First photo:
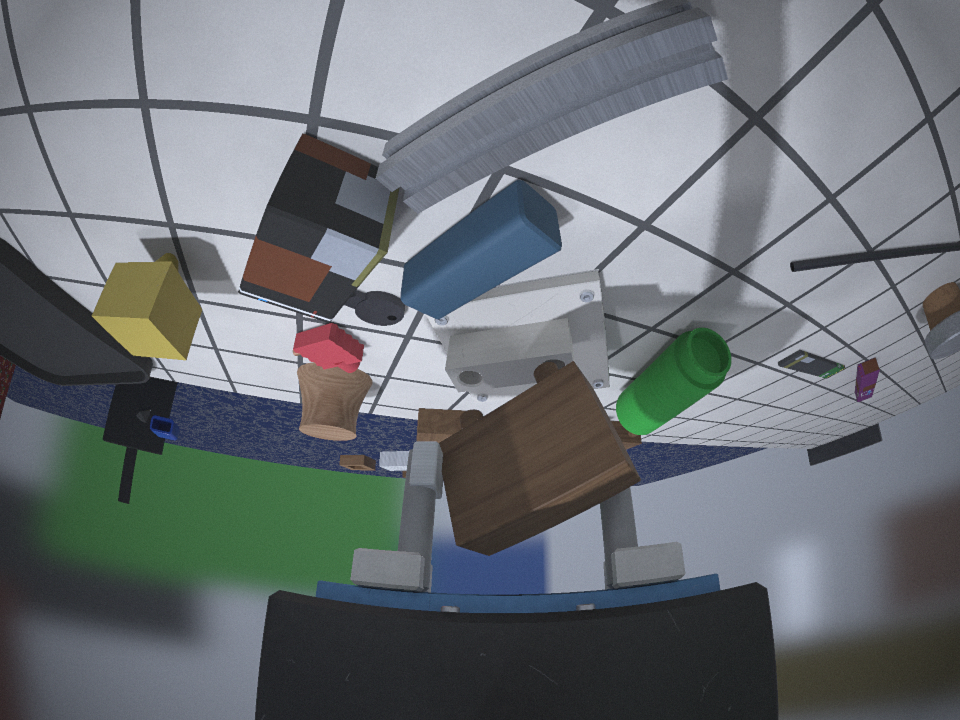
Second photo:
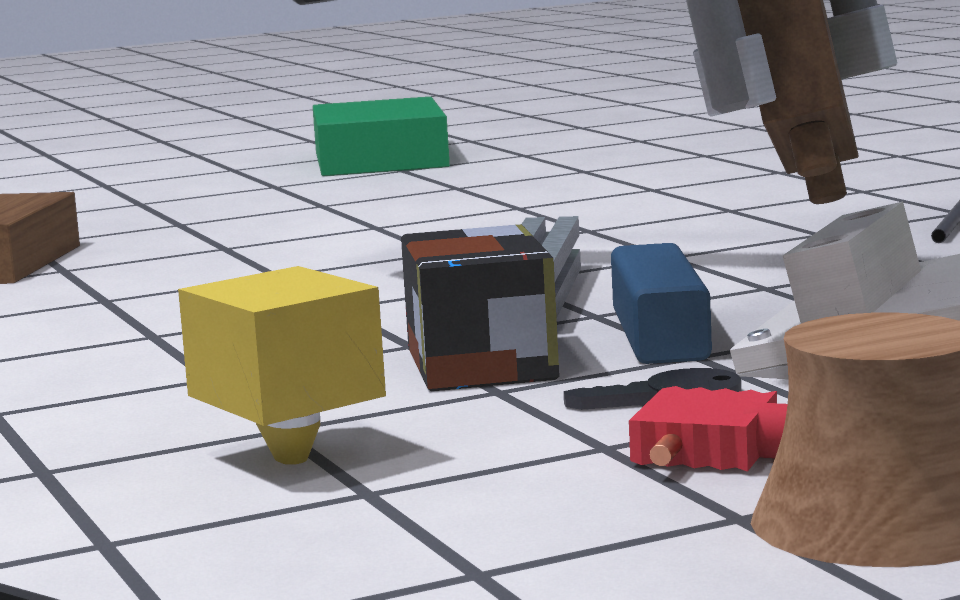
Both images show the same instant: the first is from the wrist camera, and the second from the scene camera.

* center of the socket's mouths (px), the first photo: (510, 373)
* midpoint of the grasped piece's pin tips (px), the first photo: (507, 393)
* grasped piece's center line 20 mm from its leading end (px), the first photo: (522, 437)
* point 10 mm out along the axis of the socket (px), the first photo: (510, 395)
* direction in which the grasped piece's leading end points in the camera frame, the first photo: [-0.21, -0.67, 0.71]
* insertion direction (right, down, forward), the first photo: [0.06, -0.78, 0.62]
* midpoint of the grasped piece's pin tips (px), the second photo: (823, 186)
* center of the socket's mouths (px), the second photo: (844, 227)
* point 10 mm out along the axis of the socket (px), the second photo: (833, 185)
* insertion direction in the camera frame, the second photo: [0.27, 0.96, 0.11]
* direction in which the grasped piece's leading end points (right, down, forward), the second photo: [0.18, 0.97, -0.19]
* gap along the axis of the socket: 10.5 mm
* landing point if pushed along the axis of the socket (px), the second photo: (835, 230)
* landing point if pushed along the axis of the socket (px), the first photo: (507, 370)
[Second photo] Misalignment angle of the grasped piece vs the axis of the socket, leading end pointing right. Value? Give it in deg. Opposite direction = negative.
-2
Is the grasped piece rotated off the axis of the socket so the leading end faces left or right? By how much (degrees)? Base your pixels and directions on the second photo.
2° left
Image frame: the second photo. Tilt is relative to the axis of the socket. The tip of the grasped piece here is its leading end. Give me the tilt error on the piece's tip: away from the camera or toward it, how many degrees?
Toward the camera, 18°
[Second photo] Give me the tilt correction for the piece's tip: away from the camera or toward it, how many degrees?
Away from the camera, 18°
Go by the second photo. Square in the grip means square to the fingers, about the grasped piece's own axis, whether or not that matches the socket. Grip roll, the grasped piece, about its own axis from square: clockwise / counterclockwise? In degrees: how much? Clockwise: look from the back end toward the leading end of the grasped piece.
29° counterclockwise
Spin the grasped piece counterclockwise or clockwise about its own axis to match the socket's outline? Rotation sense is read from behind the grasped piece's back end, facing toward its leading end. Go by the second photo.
clockwise
